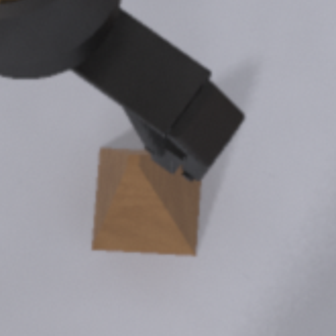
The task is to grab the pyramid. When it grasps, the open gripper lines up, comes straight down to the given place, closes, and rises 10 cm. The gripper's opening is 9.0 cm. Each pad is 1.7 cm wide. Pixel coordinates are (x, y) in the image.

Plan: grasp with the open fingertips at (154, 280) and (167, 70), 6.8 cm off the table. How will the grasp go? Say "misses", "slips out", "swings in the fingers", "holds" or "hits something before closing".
holds
